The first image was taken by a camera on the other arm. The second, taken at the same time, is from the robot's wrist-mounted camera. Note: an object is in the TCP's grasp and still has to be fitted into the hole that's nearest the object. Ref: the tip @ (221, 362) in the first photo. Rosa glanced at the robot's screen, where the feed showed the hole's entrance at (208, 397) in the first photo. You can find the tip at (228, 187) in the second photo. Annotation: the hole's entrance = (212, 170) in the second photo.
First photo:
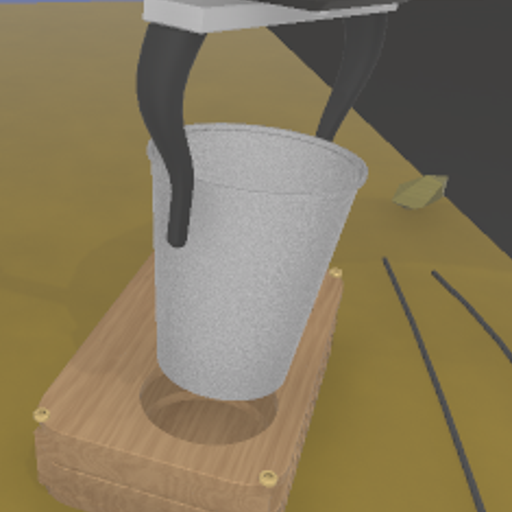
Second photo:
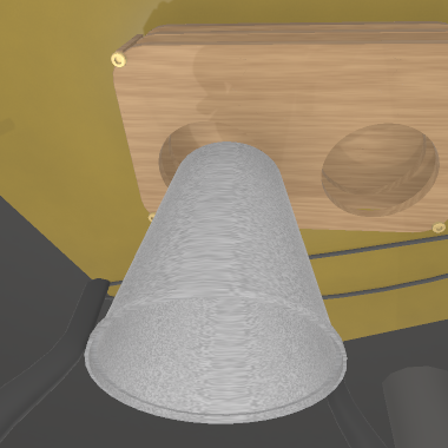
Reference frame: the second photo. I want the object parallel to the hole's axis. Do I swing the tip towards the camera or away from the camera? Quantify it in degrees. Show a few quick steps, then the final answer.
Tip at (228, 187)
50 mm back along its center line: (223, 275)
If it were straight, that would be at (211, 271)
The difference has a component of 1.7 px away from the camera
At about 1.86 px/mm, that's 1.7 / 1.86 = 0.9 mm
Its back end leans asin(0.9 / 50) = 1° that way, so its tip points towards the camera
=> away, 1°
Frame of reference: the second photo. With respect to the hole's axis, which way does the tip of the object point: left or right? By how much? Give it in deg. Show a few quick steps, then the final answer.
Tip at (228, 187)
50 mm back along its center line: (223, 275)
If it were straight, that would be at (211, 271)
The difference has a component of 12.7 px right
At about 2.81 px/mm, that's 12.7 / 2.81 = 4.5 mm
Its back end leans asin(4.5 / 50) = 5° that way, so its tip points left
=> left, 5°
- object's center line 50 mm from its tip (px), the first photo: (240, 245)
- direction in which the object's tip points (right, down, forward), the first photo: [-0.07, 0.85, 0.52]
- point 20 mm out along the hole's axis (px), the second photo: (205, 195)
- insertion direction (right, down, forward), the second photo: [0.08, -0.55, 0.83]
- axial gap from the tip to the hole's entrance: 11.1 mm
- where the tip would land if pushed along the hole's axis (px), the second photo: (231, 173)
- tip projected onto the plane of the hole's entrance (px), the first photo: (219, 384)
